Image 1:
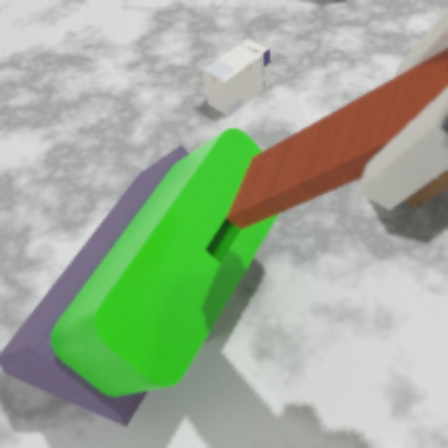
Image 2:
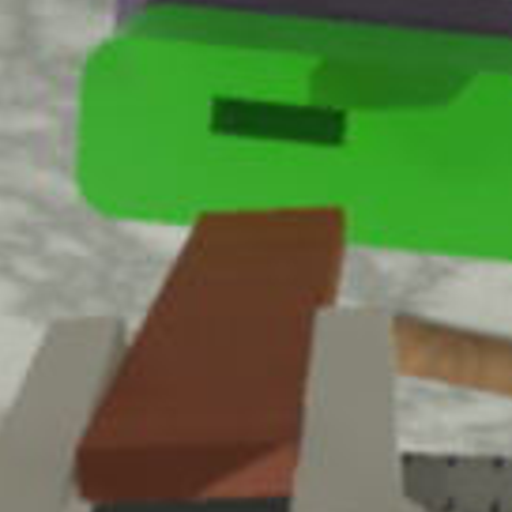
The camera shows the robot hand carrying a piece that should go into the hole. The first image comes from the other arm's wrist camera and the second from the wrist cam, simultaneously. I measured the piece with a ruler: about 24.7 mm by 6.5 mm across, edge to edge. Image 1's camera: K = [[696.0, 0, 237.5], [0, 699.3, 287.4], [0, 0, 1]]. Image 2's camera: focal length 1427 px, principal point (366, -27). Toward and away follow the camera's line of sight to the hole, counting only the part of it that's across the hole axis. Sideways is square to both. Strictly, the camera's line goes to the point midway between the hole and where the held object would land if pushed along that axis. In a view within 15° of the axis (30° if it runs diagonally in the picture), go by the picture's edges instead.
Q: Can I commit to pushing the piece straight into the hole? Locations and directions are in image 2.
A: Not yet. Roll the piece 9 degrees clockwise, as seen from its tail end. Move the piece 7.3 mm left and 9.4 mm closer to the camera. Then guide it straight in.
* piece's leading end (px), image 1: (246, 192)
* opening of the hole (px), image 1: (229, 230)
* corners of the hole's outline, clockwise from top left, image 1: (237, 199), (251, 213), (220, 263), (205, 249)
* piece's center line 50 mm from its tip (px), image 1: (359, 136)
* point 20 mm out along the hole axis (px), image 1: (263, 214)
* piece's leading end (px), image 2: (274, 226)
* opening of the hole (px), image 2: (277, 121)
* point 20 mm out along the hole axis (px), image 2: (262, 150)
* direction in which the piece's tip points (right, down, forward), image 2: [0.05, -0.14, 0.99]
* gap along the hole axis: 26.1 mm
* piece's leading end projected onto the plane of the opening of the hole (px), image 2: (292, 182)
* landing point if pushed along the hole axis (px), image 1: (202, 216)
